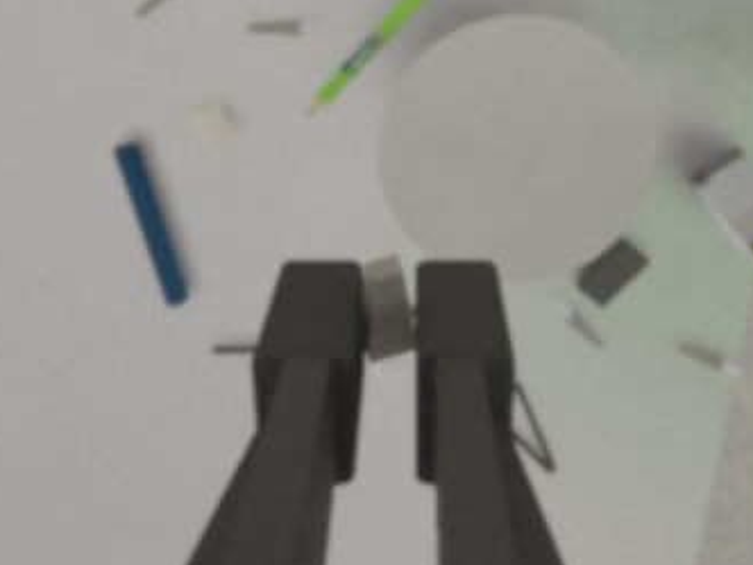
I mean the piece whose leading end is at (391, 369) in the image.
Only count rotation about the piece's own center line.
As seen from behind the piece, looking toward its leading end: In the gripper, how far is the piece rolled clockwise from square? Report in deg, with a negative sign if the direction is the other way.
-18
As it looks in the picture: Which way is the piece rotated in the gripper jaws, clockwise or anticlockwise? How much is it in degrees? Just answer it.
18° anticlockwise
